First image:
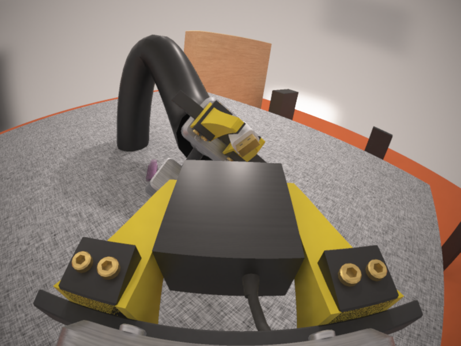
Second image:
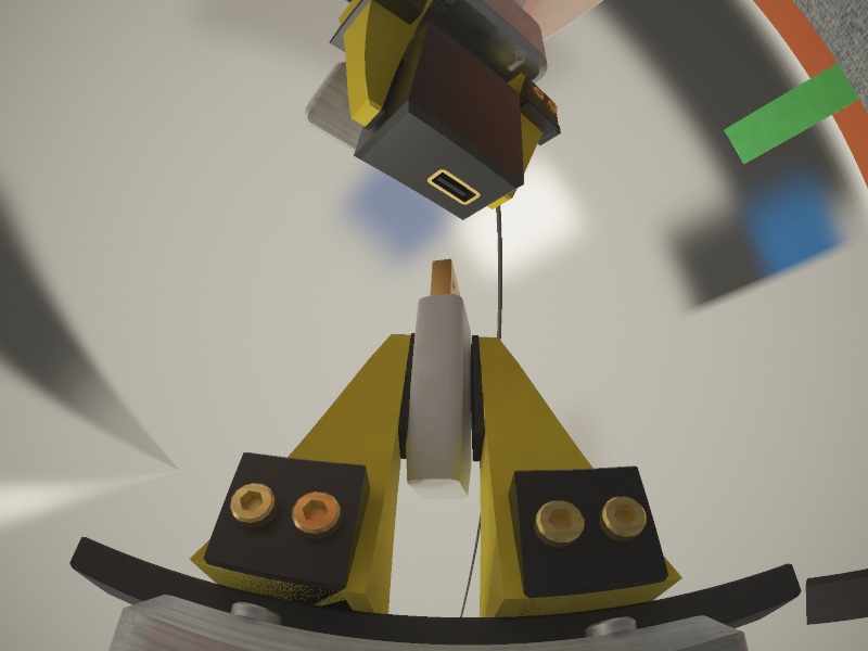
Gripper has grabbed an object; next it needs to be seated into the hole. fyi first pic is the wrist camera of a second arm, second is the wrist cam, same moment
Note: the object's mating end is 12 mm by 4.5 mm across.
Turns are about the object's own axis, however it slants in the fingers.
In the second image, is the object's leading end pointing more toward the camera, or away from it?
Away
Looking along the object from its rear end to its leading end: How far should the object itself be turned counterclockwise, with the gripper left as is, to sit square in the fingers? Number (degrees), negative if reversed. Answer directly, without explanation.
-12
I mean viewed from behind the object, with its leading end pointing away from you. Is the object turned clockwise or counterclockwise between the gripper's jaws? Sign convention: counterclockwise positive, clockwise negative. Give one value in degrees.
12
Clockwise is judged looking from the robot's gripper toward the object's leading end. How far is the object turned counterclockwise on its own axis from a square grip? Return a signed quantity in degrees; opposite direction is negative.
12
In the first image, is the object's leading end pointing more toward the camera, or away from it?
Toward
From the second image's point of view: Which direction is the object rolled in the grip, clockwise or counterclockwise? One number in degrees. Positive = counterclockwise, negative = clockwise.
12
